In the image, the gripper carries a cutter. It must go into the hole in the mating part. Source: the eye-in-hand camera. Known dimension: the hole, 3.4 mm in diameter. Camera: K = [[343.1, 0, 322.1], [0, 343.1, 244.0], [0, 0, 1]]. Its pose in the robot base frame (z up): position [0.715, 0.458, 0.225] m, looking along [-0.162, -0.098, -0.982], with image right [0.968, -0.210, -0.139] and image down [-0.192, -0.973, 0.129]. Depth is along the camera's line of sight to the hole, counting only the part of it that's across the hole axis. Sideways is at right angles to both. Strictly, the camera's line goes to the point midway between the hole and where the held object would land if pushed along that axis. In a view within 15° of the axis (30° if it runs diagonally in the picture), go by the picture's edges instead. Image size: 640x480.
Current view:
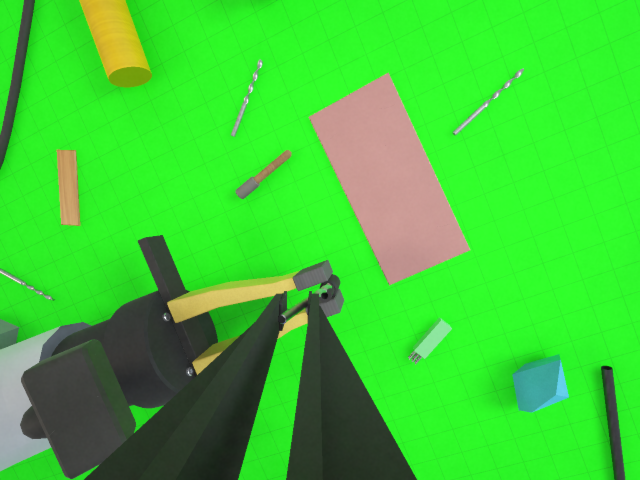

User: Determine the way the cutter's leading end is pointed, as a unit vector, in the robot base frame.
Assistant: [0.18, -0.06, -0.98]

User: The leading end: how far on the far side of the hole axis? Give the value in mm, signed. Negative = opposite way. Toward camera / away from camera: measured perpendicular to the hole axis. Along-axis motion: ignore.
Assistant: -8.6

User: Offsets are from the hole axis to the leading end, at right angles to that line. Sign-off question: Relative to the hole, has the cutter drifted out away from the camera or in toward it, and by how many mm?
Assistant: In toward the camera, 8.6 mm

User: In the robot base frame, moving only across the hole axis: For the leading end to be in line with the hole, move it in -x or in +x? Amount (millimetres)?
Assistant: -x, 5.4 mm

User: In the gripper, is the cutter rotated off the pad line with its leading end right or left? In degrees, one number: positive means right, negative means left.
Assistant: 19.0

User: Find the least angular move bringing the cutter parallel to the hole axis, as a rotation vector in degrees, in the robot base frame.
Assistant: [2, 10, 0]

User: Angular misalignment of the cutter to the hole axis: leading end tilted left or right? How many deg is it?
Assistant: right, 9.3°

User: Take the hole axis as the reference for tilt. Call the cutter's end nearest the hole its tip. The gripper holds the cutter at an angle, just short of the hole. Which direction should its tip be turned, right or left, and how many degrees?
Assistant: Left, 9.3 degrees

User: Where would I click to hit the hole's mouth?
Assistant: (324, 295)

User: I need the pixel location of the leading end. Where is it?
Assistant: (329, 285)

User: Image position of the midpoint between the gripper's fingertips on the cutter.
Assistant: (298, 303)

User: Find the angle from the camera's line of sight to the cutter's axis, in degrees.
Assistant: 21.6°

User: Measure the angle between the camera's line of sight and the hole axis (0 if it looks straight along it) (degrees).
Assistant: 16.7°

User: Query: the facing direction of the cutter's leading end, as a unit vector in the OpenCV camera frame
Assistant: [0.32, -0.10, 0.94]

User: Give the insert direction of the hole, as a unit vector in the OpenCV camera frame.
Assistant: [0.14, -0.11, 0.98]

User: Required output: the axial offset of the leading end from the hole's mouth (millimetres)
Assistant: 11.0 mm

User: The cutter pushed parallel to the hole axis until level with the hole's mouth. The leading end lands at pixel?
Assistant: (332, 280)
